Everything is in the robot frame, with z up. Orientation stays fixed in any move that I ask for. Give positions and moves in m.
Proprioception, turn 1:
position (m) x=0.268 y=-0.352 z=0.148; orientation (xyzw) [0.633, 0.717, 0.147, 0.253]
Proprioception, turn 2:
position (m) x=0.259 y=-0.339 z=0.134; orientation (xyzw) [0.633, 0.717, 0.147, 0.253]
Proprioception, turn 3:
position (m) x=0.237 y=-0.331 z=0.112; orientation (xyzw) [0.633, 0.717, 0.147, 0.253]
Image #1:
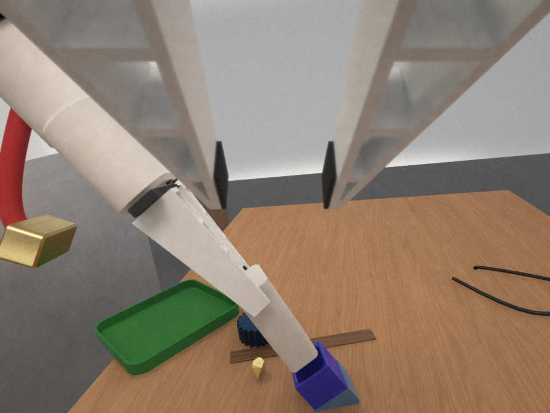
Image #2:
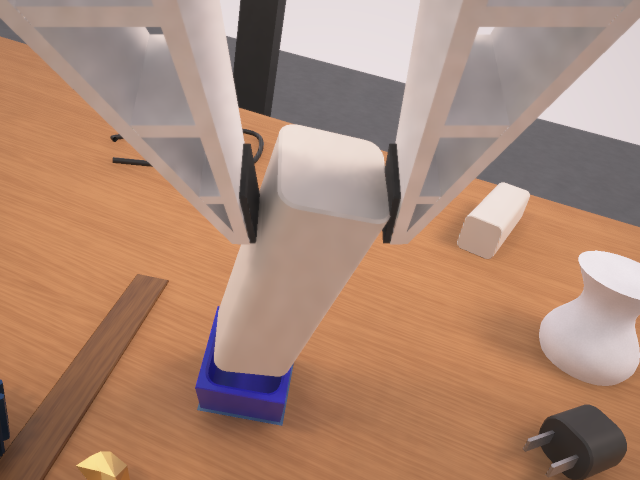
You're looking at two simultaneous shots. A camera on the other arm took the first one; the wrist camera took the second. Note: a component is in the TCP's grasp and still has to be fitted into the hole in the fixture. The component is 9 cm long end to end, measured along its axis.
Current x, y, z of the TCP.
x=0.237 y=-0.331 z=0.112

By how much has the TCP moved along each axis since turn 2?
x=-0.022 y=0.008 z=-0.022

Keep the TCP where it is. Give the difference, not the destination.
x=0.000 y=0.000 z=0.000
